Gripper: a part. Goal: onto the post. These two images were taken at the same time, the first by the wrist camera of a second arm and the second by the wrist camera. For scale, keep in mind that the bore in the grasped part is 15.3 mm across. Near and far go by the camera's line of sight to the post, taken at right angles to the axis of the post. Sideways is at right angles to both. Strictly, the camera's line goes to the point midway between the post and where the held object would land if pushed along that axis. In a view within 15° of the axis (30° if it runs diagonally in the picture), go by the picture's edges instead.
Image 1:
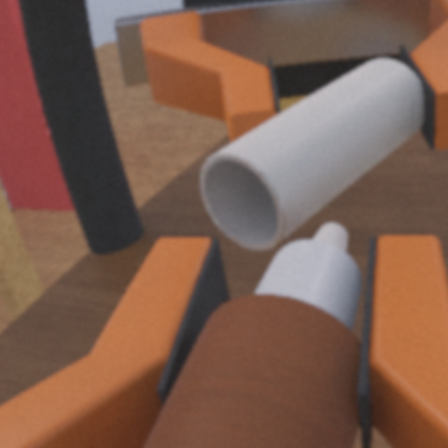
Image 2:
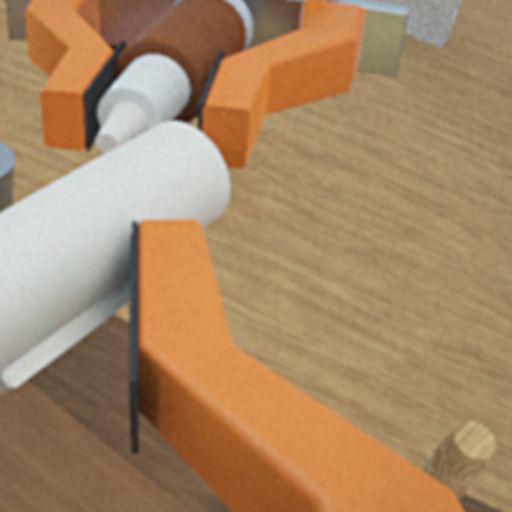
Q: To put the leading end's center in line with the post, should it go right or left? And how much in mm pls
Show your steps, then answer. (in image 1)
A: Leading end at (239, 203), post at (333, 235)
Gap along the axis ≈ 5.7 mm
Pushed straight on, it lands at (227, 223)
Its miss has a component of 99.8 px left
Scale that way ≈ 6.72 px/mm
Offset = 99.8 / 6.72 = 14.9 mm
Answer: right, 14.9 mm
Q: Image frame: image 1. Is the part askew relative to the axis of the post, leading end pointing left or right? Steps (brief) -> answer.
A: Leading end at (239, 203)
30 mm back along its center line: (344, 130)
If it were straight, that would be at (291, 122)
The difference has a component of 50.4 px right
At about 5.26 px/mm, that's 50.4 / 5.26 = 9.6 mm
Its back end leans asin(9.6 / 30) = 19° that way, so its leading end points left
Answer: left
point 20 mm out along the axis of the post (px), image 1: (359, 169)
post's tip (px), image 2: (106, 143)
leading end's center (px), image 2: (186, 172)
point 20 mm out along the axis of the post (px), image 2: (55, 203)
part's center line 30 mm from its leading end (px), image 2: (47, 260)
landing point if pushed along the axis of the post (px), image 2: (197, 155)
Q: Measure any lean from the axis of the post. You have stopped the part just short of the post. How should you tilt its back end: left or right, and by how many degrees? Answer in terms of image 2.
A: Right, 17°
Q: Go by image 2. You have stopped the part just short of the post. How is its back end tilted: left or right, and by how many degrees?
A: Left, 17°
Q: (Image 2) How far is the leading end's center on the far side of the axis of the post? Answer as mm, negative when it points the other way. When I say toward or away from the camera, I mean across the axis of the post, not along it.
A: -9.3
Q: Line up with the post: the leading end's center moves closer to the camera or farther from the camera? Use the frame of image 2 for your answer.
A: farther
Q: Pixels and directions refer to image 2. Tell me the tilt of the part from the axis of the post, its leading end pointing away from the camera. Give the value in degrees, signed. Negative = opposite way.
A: -12
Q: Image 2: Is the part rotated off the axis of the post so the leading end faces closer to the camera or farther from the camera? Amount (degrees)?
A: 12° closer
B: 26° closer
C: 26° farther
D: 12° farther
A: A
